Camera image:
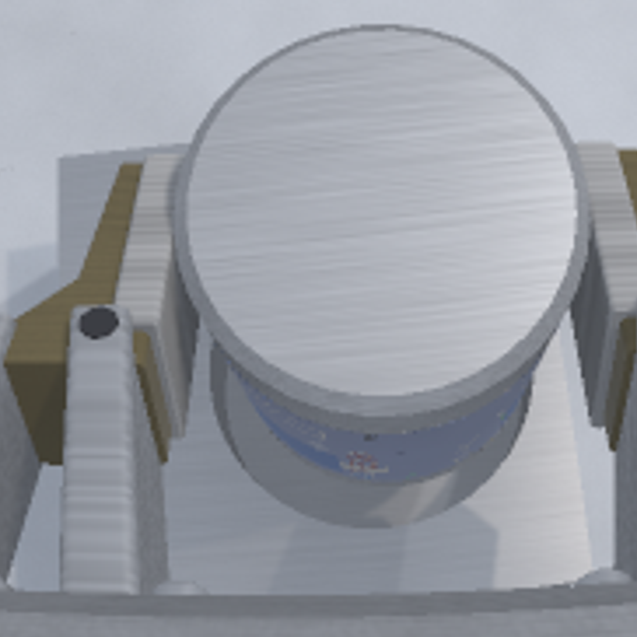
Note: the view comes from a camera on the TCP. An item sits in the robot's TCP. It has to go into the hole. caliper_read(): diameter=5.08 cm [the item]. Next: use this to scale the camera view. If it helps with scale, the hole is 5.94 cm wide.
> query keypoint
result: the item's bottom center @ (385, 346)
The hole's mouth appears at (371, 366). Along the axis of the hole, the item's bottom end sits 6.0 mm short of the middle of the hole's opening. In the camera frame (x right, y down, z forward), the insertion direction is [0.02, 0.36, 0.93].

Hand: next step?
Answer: It's lined up and straight, so push it straight in.
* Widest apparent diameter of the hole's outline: 324 px
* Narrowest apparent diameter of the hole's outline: 313 px
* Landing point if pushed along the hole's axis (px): (385, 354)
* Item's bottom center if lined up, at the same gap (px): (370, 358)
